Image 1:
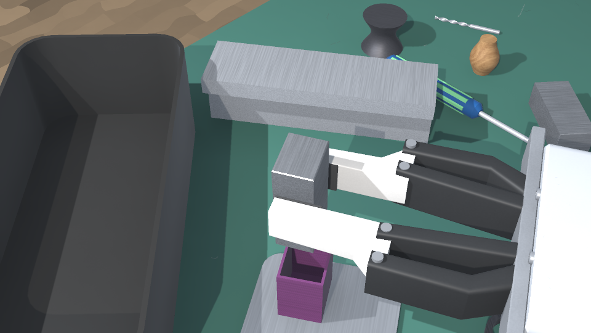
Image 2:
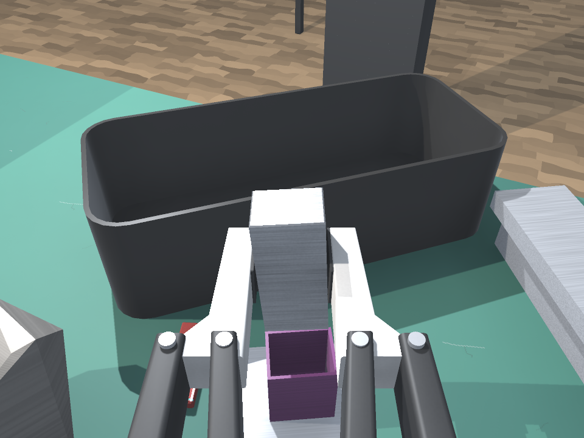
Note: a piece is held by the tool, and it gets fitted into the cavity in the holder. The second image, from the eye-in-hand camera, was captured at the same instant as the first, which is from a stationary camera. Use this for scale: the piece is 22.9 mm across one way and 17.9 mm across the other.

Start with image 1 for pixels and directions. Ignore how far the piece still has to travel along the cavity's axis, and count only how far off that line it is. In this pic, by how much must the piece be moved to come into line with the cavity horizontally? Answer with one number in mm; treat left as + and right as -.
-2 mm
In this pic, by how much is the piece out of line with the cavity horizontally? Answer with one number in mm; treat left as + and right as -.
+2 mm
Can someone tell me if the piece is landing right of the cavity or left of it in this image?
It's landing left of it.
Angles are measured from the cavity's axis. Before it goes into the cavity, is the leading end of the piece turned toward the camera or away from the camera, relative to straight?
away
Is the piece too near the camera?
Yes
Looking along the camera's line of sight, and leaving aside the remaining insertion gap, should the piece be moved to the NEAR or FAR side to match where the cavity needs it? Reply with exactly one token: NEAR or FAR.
FAR
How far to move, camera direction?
1 mm away from the camera.
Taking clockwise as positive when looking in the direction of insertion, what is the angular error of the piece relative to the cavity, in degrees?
5°
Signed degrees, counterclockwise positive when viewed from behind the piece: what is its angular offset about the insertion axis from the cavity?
-5
